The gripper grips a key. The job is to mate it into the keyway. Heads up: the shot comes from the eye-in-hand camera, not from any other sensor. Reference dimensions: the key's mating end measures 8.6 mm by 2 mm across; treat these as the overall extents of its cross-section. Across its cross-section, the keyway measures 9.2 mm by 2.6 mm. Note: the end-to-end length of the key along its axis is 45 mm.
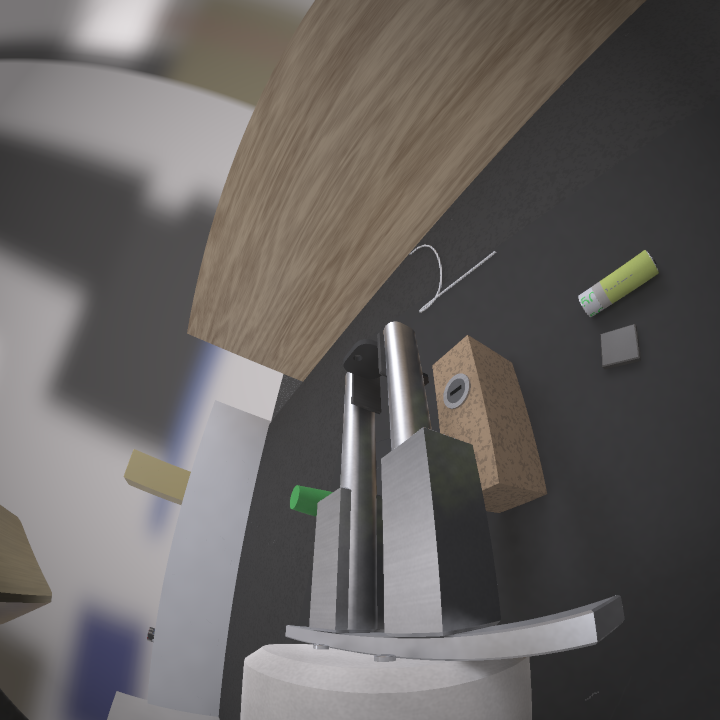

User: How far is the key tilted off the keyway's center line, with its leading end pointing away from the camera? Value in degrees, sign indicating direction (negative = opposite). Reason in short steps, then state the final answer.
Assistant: If it were straight, the key would be seen about 57° from end-on
It's seen about 53° from end-on
Its rear end leans 57 - 53 = 4° toward the camera, so its leading end points away from the camera
=> 4
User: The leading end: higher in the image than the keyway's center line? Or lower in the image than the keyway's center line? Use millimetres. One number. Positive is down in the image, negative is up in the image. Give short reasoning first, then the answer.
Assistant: Leading end at [426, 382], keyway at [455, 390]
Gap along the axis ≈ 21.9 mm
Pushed straight in, it lands at [457, 396]
Its miss has a component of 4.7 px down in the image
Scale that way ≈ 1.82 px/mm
Offset = 4.7 / 1.82 = 2.6 mm
=> 2.6
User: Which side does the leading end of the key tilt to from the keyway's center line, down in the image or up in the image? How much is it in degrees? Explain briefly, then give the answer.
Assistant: Leading end at [426, 382]
30 mm back along its center line: [378, 363]
If it were straight, that would be at [377, 360]
The difference has a component of 2.9 px down in the image
At about 2.14 px/mm, that's 2.9 / 2.14 = 1.4 mm
Its rear end leans asin(1.4 / 30) = 3° that way, so its leading end points up in the image
=> up, 3°
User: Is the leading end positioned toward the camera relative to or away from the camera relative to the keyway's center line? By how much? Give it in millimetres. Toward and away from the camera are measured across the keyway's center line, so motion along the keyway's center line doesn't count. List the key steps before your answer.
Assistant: Leading end at [426, 382], keyway at [455, 390]
Gap along the axis ≈ 21.9 mm
Pushed straight in, it lands at [457, 396]
Its miss has a component of 3.5 px toward the camera
Scale that way ≈ 1.12 px/mm
Offset = 3.5 / 1.12 = 3.1 mm
=> toward, 3.1 mm
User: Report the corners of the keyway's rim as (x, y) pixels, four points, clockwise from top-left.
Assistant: [449, 393], [461, 384], [461, 388], [450, 396]
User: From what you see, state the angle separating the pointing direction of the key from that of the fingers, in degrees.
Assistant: 85°
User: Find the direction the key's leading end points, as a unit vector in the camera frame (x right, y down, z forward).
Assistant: [0.85, 0.32, 0.41]
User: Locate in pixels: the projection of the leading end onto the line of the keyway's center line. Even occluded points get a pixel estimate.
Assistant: [426, 376]
